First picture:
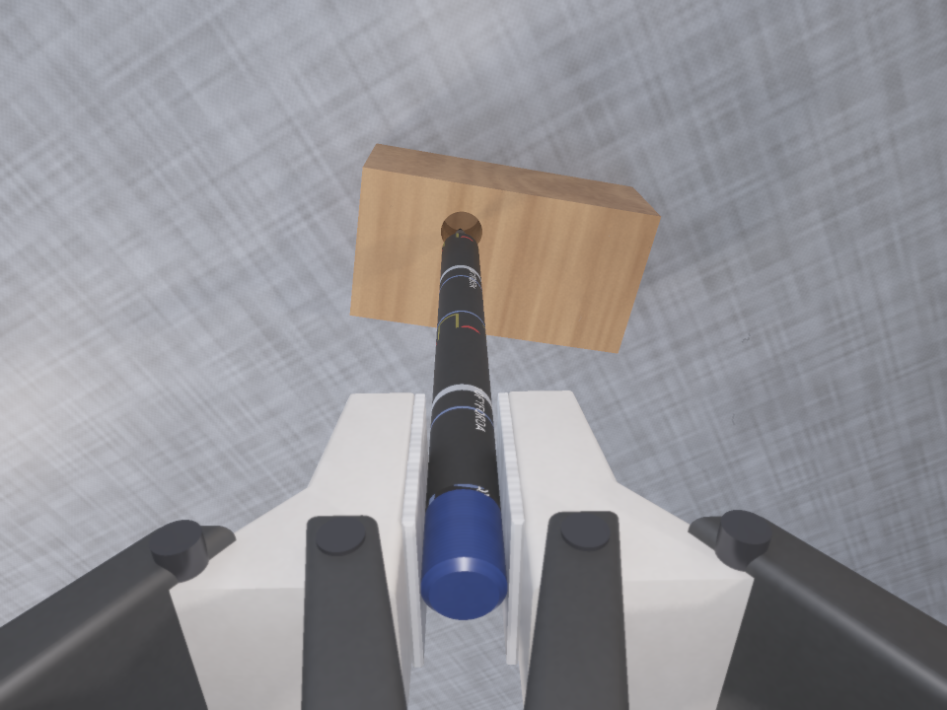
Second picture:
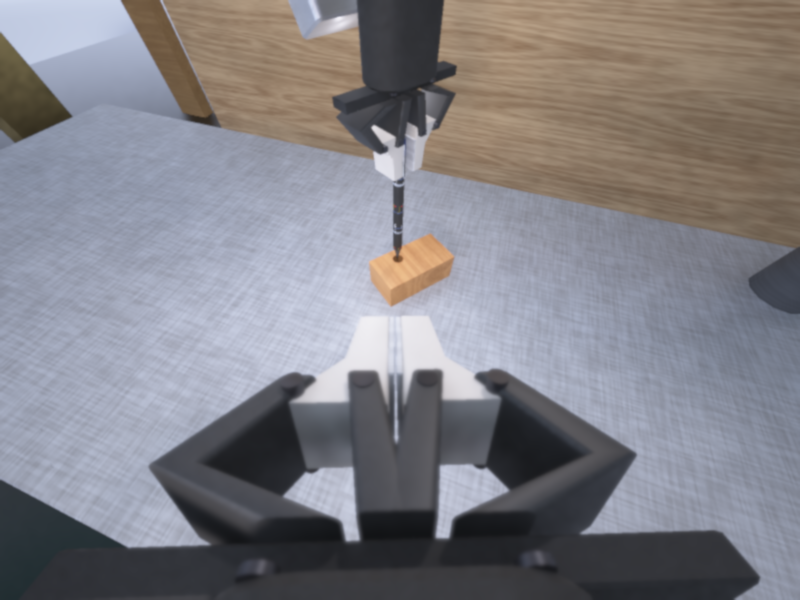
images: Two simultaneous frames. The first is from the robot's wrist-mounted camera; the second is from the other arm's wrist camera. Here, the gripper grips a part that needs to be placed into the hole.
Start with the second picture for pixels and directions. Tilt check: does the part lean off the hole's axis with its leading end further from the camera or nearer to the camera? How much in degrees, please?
0°
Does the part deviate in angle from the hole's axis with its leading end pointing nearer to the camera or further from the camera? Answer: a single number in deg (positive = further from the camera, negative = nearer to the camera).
0
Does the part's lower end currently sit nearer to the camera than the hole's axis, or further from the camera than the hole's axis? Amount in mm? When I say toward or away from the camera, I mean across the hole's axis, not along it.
0.2 mm further
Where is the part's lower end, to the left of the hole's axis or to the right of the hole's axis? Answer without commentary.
Left
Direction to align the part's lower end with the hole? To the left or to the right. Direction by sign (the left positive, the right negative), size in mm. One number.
-0.8
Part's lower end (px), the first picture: (460, 230)
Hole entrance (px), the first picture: (461, 232)
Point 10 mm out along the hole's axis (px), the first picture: (461, 243)
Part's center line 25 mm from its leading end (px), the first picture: (460, 260)
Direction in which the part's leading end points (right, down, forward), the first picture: [-0.02, -0.48, 0.88]
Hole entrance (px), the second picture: (398, 258)
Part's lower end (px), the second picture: (397, 258)
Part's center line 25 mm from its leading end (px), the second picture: (397, 242)
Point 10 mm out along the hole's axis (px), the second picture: (398, 252)
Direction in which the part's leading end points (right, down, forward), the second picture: [-0.02, 0.56, 0.83]
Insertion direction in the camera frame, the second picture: [-0.02, 0.56, 0.83]
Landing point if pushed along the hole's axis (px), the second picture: (397, 258)
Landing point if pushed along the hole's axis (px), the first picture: (460, 229)
